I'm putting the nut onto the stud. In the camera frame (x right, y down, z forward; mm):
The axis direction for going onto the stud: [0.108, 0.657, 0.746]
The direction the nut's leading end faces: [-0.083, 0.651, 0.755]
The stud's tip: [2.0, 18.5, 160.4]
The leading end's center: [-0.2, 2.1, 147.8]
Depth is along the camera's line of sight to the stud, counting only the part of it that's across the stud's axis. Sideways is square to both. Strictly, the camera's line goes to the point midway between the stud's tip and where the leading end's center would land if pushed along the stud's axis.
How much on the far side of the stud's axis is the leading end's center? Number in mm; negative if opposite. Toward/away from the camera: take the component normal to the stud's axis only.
3.9
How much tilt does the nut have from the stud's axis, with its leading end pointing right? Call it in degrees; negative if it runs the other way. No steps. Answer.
-11
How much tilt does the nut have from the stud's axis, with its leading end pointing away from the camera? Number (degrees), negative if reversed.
2
